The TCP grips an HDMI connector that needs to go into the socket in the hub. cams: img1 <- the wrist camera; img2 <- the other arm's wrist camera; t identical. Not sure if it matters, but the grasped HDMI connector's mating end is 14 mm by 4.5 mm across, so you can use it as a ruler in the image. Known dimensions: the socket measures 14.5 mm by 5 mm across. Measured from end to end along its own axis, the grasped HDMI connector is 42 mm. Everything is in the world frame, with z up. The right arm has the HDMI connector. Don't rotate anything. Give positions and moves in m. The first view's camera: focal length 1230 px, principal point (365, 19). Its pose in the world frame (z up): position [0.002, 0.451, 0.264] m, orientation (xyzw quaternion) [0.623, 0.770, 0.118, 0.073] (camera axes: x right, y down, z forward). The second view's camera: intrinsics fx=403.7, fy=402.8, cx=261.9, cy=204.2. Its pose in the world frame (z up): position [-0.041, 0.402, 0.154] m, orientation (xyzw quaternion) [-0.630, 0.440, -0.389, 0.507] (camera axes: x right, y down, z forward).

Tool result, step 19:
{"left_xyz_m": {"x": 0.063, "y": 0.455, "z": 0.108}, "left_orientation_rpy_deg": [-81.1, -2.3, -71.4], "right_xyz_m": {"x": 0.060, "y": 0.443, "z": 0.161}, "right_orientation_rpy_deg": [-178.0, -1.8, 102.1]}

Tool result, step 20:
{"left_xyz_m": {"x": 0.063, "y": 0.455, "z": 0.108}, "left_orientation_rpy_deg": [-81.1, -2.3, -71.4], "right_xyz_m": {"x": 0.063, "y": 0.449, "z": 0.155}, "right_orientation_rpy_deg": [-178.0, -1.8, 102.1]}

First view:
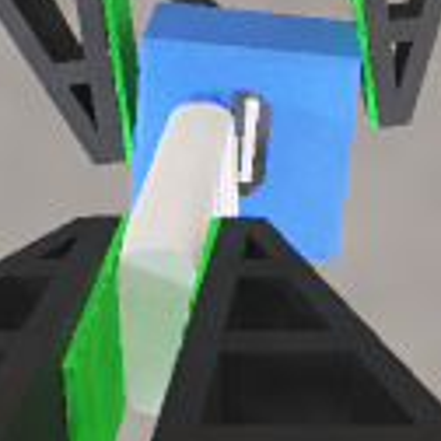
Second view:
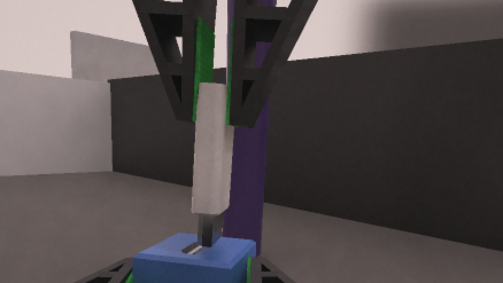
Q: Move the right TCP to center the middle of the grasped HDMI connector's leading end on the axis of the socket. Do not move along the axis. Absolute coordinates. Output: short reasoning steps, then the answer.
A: Now at {"x": 0.063, "y": 0.449, "z": 0.155}
Move by {"x": 0.000, "y": 0.004, "z": 0.000}
x: 0.063 + 0.000 = 0.063
y: 0.449 + 0.004 = 0.453
z: 0.155 + 0.000 = 0.155
=> {"x": 0.063, "y": 0.453, "z": 0.155}
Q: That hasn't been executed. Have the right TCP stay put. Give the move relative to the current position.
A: {"x": 0.000, "y": 0.000, "z": 0.000}
